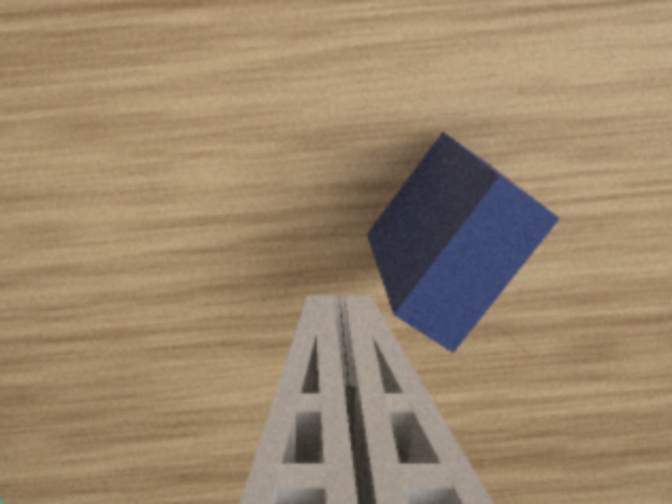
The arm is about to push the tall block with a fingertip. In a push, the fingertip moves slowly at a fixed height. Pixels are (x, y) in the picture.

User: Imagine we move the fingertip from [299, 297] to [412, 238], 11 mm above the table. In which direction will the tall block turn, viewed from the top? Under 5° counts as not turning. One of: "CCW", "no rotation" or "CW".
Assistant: CCW
